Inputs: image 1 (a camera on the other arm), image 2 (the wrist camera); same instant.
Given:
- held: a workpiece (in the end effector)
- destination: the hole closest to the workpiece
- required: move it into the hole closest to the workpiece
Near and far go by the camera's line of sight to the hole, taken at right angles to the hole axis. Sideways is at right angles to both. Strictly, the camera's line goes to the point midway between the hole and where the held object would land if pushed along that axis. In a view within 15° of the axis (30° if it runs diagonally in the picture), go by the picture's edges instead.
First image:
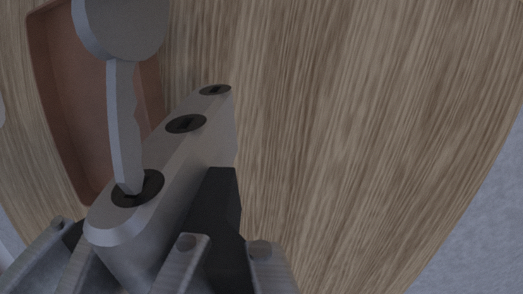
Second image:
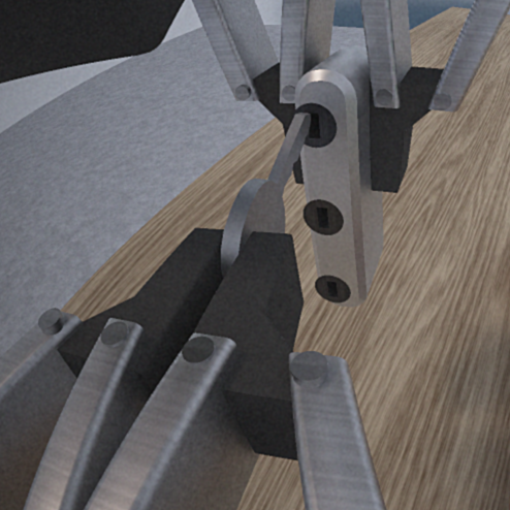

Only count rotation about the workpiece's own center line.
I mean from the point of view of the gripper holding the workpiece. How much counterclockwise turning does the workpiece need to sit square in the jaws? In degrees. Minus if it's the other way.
4

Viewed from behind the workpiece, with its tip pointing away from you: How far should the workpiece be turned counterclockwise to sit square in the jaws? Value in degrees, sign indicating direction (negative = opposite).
4
